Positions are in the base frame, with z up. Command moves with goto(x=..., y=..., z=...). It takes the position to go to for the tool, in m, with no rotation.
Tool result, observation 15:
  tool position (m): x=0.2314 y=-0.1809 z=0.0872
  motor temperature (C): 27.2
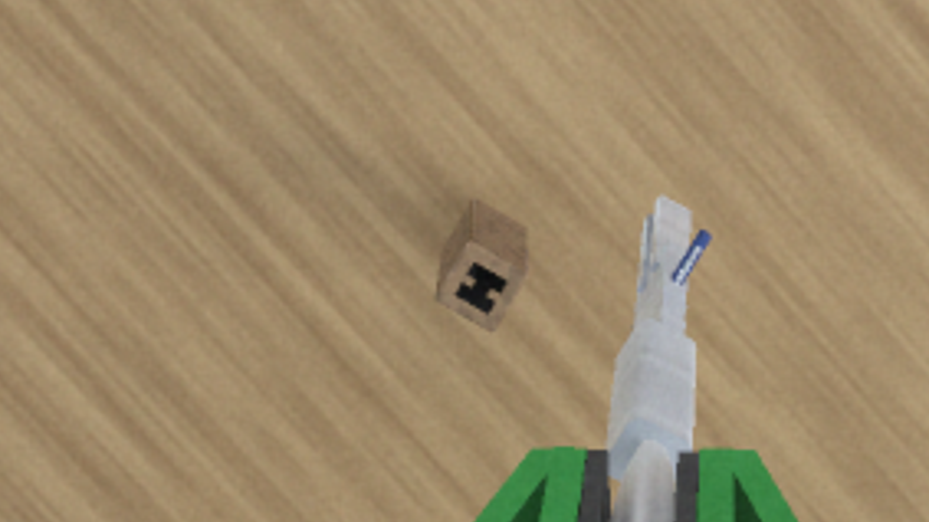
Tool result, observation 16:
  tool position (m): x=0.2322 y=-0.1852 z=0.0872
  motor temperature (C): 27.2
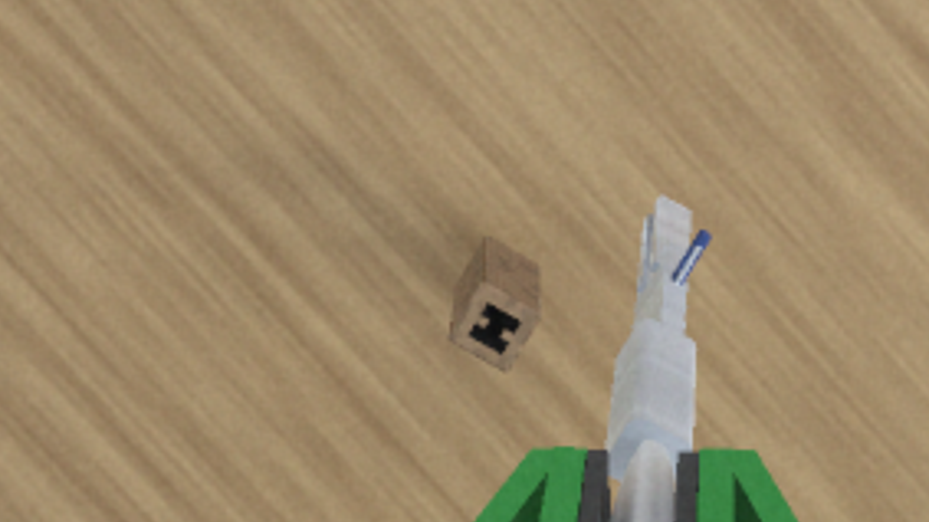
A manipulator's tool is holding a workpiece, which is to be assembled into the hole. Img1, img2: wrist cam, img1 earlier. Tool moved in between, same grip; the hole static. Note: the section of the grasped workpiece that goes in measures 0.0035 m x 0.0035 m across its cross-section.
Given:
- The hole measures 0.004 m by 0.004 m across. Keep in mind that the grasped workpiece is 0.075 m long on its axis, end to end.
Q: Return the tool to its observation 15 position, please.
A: goto(x=0.2314, y=-0.1809, z=0.0872)
